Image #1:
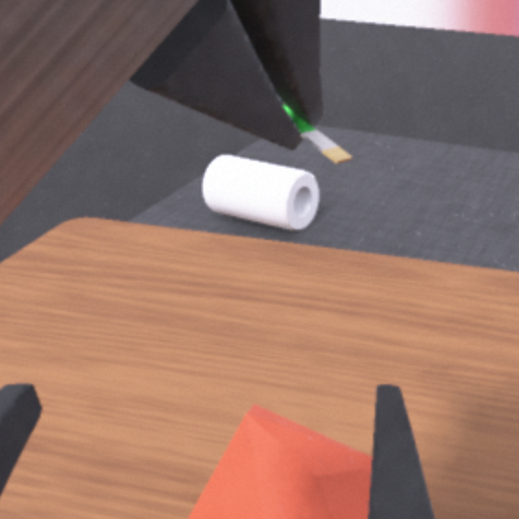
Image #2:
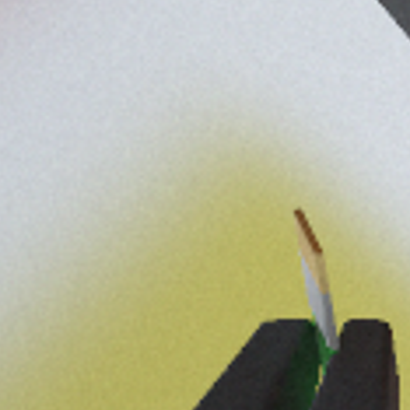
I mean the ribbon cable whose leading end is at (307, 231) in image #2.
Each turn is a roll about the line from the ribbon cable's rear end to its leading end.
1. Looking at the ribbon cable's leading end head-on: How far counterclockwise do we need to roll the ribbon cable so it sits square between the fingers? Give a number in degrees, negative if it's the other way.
-28.3
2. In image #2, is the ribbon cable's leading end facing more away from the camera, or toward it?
toward
